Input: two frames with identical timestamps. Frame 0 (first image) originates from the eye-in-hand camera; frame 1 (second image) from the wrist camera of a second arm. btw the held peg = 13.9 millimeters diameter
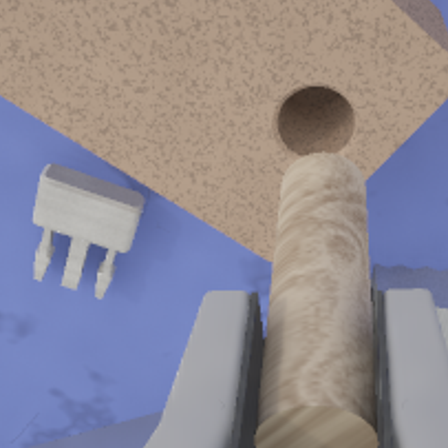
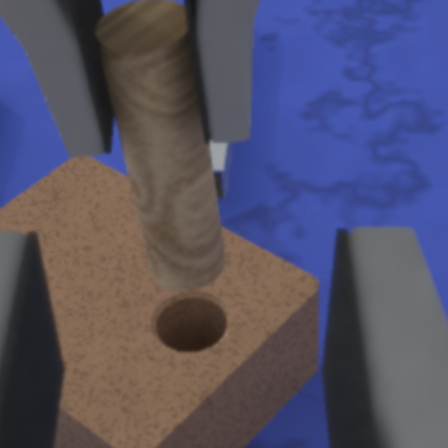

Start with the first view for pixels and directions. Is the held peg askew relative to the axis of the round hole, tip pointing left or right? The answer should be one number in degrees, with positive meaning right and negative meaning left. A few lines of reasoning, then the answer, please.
Tip at (323, 189)
30 mm back along its center line: (319, 319)
If it were straight, that would be at (327, 315)
The difference has a component of 7.8 px left
At about 7.51 px/mm, that's 7.8 / 7.51 = 1.0 mm
Its rear end leans asin(1.0 / 30) = 2° that way, so its tip points right
Answer: 2
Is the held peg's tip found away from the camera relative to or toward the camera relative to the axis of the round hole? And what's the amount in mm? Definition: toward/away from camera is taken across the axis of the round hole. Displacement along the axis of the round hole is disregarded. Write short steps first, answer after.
The first view: tip at (323, 189), round hole at (316, 126)
The second view: tip at (187, 262), round hole at (191, 321)
Let g be the gap along the axis, d the offset away from the first view's camera, and s the offset to the right in the first view
s ≈ 1.0 mm
In the first view it looks 10.0 mm out along the axis: 0.46 g + 0.89 d - 0.01 s = 10.0
In the second view it looks 10.6 mm out along the axis: 0.66 g - 0.74 d - 0.08 s = 10.6
Solving: g = 18.2 mm, d = 1.8 mm
Answer: away, 1.8 mm
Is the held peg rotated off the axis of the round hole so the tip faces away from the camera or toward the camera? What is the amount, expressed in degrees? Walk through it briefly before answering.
If it were straight, the held peg would be seen about 33° from end-on
It's seen about 34° from end-on
Its rear end leans 34 - 33 = 1° away from the camera, so its tip points toward the camera
Answer: toward, 1 deg
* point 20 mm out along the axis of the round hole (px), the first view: (317, 187)
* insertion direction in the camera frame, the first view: [0.00, -0.70, 0.72]
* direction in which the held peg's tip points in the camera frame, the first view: [0.03, -0.71, 0.70]
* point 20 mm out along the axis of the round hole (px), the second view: (181, 248)
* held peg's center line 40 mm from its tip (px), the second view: (153, 80)
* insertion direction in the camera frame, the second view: [0.10, 0.69, 0.72]
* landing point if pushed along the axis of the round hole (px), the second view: (195, 327)
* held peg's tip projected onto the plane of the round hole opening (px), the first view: (321, 135)
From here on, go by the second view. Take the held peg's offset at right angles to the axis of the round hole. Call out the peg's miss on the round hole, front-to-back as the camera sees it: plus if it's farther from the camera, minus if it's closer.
-1.9 mm
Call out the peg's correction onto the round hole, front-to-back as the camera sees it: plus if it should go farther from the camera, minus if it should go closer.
+1.9 mm
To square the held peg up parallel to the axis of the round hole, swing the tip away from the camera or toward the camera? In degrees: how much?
toward, 1 deg
